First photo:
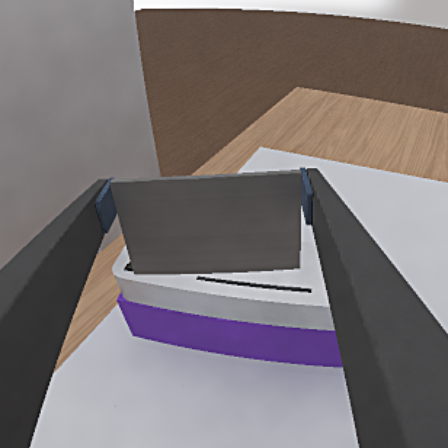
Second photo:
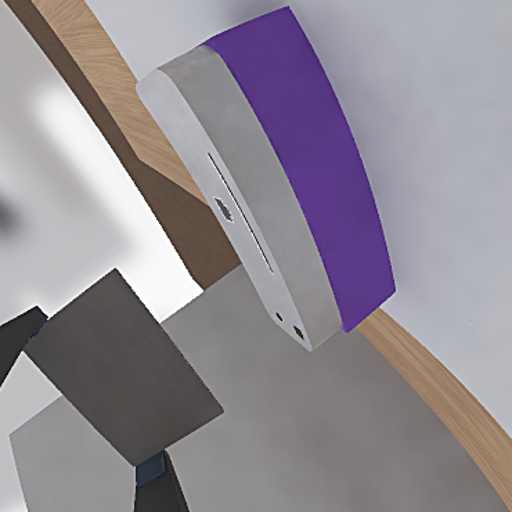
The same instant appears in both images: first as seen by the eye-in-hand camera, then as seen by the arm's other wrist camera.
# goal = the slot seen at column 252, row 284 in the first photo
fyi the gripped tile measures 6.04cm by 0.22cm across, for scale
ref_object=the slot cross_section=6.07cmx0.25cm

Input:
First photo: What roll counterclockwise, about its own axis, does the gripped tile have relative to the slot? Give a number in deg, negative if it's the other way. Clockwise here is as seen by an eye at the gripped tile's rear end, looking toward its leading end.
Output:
12
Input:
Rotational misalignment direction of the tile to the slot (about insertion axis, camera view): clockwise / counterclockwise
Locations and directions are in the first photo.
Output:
counterclockwise
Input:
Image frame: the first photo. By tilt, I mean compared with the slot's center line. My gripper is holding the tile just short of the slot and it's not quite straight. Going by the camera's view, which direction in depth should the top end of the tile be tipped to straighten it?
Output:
Toward the camera
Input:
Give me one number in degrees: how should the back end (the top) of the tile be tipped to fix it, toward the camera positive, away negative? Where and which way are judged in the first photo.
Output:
+6°
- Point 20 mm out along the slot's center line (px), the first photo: [251, 258]
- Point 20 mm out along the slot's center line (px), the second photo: [205, 243]
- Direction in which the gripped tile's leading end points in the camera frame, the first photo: [0.05, 0.92, 0.39]
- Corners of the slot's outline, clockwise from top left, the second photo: [206, 153], [209, 153], [273, 273], [270, 272]
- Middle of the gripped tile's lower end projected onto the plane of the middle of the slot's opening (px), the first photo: [228, 347]
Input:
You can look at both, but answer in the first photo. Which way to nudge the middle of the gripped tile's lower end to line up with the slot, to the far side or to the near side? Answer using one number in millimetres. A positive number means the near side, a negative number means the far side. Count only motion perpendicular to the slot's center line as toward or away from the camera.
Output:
-37.5
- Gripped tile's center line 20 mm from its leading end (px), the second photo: [124, 380]
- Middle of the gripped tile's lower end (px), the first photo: [215, 271]
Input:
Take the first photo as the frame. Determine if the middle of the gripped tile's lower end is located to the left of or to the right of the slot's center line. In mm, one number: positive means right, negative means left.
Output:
-15.2
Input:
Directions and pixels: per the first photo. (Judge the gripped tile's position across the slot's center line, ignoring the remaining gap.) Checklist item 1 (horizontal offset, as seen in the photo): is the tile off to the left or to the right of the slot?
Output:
Left
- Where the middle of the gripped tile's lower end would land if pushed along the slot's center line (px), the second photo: [306, 249]
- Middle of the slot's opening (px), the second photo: [243, 216]
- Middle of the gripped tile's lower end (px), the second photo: [175, 345]
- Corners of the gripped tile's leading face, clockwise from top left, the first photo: [136, 270], [298, 265], [299, 269], [135, 274]
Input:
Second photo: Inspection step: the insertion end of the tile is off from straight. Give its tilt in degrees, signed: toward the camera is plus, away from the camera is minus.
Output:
6°
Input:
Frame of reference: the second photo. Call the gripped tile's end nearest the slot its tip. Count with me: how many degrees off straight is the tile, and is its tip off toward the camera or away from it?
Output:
6 degrees, toward the camera.
